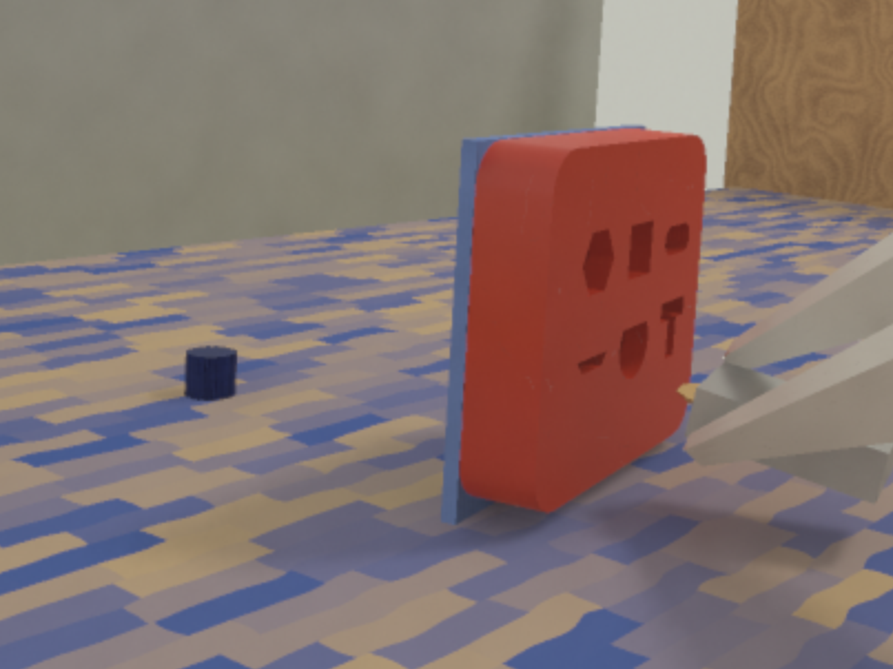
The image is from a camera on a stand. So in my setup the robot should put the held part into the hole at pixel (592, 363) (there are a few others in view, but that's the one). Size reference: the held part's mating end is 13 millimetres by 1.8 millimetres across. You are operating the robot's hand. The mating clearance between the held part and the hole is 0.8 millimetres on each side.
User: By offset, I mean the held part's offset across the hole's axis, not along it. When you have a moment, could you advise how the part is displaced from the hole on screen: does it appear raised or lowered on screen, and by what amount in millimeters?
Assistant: Lowered, 2.2 mm
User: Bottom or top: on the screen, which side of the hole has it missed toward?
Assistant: bottom
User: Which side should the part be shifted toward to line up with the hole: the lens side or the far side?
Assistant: the lens side
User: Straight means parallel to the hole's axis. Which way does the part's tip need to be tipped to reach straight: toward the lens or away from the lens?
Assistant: Away from the lens, by 7°.
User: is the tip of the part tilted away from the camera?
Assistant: no
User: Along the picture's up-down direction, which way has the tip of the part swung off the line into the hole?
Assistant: Upward
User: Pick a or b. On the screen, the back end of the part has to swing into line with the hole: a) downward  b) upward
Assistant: b
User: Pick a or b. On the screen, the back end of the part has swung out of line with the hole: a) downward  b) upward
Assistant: a
